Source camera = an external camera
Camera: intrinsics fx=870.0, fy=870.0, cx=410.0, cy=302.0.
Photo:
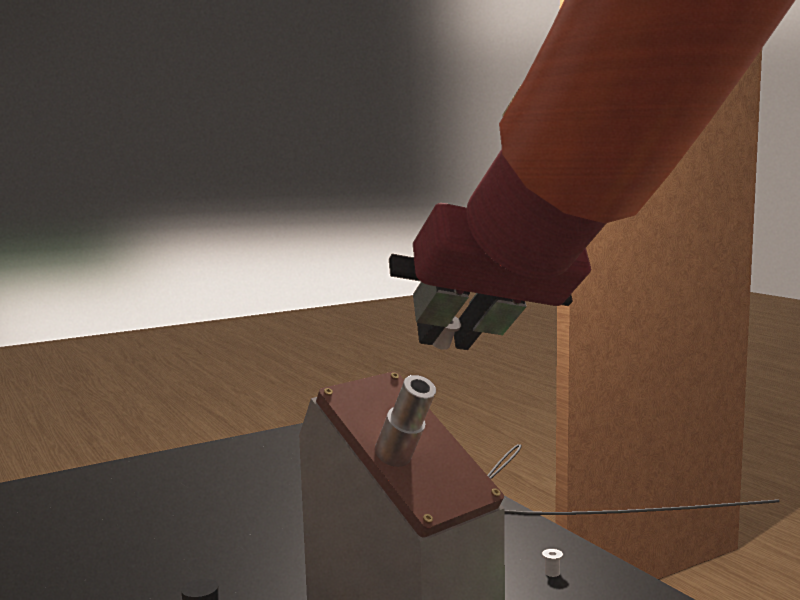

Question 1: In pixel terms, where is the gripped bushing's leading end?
(440, 343)
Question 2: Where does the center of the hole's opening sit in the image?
(420, 386)
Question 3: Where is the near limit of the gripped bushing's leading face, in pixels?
(438, 348)
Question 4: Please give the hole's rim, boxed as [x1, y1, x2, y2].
[410, 379, 430, 393]
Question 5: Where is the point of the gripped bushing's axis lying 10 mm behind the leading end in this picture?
(445, 330)
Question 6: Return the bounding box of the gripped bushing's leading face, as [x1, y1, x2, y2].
[430, 337, 449, 349]
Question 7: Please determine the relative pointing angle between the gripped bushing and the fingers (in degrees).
21
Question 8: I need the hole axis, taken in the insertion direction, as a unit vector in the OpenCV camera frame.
[-0.30, 0.79, 0.53]
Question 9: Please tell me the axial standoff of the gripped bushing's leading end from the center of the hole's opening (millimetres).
34.3
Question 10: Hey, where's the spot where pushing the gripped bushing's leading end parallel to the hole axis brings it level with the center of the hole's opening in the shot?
(422, 386)
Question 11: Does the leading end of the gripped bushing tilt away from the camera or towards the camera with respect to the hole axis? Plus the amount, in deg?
1° towards
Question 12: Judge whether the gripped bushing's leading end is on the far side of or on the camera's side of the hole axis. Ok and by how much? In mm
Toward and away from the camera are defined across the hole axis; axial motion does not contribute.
0.5 mm to the far side
